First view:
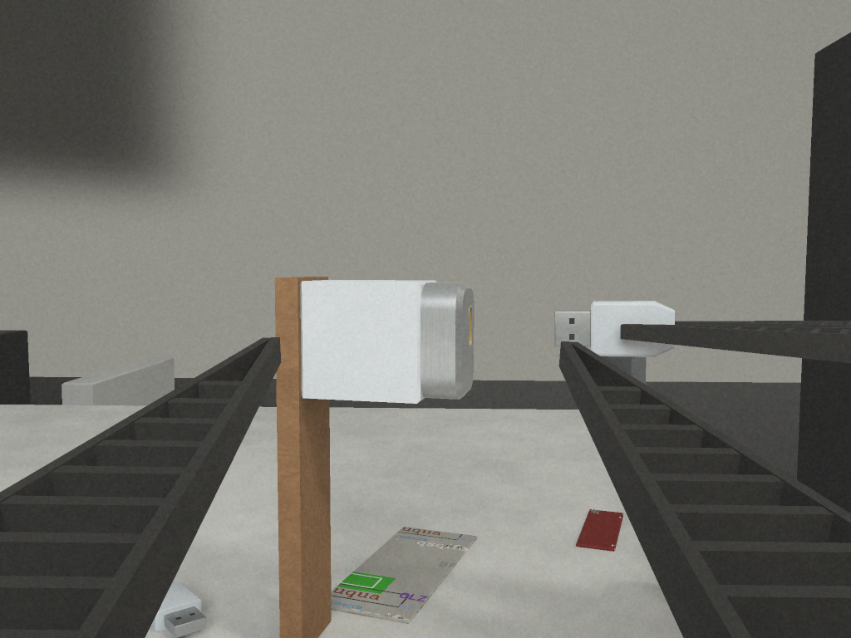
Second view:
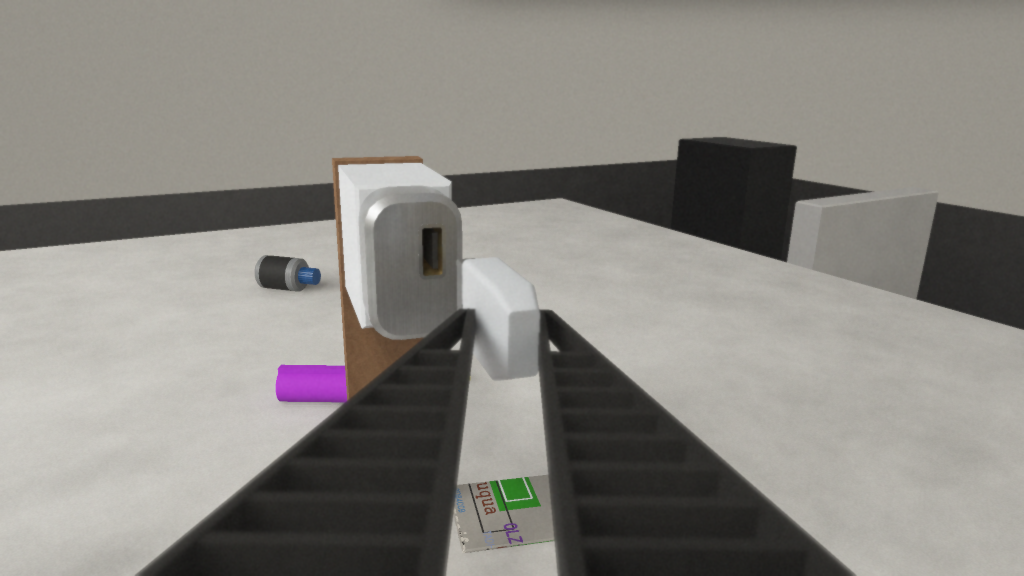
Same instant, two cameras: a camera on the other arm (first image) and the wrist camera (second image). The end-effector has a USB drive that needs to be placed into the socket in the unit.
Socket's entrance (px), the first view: [470, 326]
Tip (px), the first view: [555, 328]
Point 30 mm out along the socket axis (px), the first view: [557, 327]
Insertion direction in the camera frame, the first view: [-0.97, -0.02, 0.24]
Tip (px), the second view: [466, 284]
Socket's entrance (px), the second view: [432, 251]
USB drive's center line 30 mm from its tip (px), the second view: [508, 328]
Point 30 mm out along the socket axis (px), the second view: [462, 284]
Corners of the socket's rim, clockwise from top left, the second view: [421, 228], [441, 227], [442, 274], [422, 276]
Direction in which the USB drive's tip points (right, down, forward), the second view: [-0.31, -0.28, 0.91]
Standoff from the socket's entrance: 2.90 cm
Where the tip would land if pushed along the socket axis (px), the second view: [436, 252]
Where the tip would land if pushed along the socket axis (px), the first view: [471, 326]
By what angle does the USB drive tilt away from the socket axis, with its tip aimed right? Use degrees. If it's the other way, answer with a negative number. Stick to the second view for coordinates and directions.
+1
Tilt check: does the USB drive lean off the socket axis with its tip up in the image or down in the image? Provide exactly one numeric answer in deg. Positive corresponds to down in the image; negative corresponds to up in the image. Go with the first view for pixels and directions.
+1
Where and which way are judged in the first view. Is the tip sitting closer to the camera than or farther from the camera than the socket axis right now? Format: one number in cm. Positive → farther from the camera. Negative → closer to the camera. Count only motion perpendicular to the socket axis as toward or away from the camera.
+0.11
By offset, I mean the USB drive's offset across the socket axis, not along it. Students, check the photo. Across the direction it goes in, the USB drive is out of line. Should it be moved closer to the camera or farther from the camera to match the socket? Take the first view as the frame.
Closer
